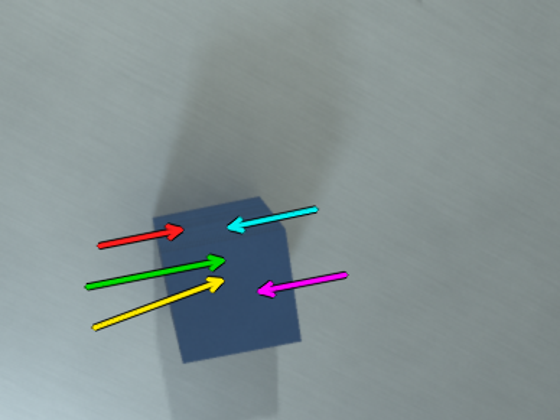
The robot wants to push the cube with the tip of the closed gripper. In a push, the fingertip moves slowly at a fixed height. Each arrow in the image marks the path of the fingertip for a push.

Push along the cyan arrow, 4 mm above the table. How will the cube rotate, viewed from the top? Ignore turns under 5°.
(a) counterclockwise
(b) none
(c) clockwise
a

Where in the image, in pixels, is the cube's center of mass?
(222, 276)

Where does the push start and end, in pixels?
From (315, 209) to (230, 227)
